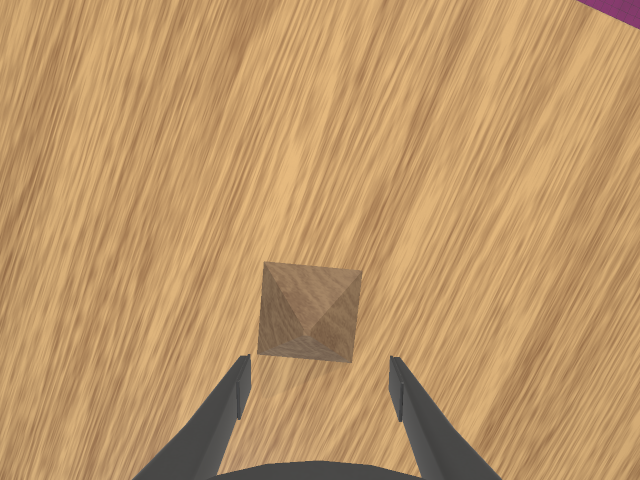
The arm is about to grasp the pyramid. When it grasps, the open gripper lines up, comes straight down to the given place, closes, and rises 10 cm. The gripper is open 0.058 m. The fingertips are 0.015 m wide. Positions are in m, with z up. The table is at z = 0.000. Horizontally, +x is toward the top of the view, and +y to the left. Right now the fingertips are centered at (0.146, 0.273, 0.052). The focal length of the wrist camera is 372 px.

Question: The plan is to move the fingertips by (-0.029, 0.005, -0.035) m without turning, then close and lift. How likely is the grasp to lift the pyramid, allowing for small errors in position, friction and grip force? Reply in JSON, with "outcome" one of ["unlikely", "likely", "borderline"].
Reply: {"outcome": "unlikely"}
